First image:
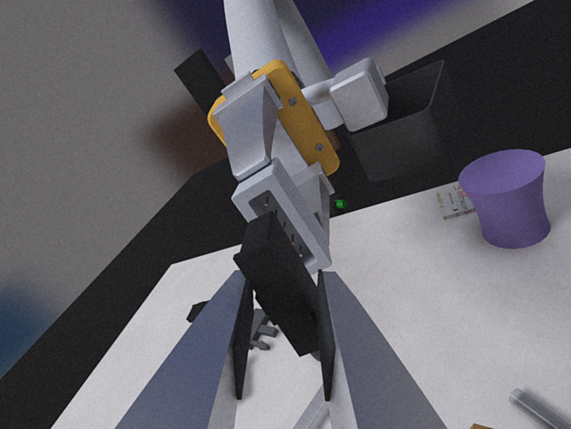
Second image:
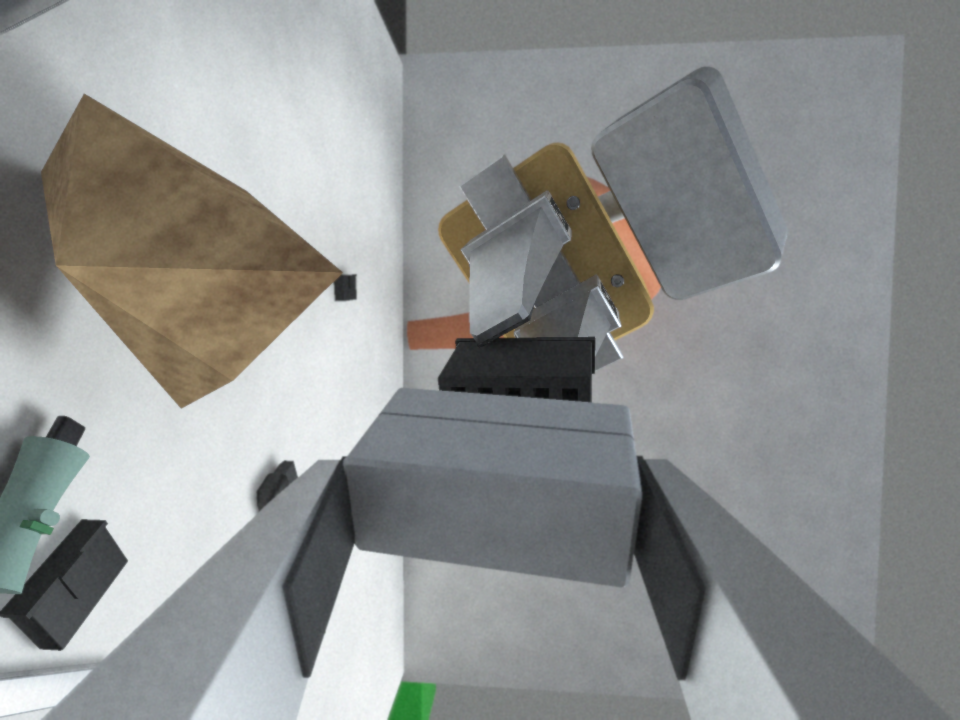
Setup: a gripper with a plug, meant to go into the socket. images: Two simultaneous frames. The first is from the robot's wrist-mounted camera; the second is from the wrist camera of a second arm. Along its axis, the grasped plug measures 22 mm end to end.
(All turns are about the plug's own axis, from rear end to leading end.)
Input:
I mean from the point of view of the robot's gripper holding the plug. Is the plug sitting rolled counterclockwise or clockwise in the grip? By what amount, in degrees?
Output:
counterclockwise, 28 degrees
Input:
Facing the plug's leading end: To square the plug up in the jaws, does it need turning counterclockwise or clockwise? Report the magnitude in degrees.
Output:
counterclockwise, 28 degrees
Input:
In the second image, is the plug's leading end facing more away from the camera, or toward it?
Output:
toward
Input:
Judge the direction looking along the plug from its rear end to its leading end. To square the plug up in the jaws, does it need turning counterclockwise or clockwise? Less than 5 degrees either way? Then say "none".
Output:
clockwise
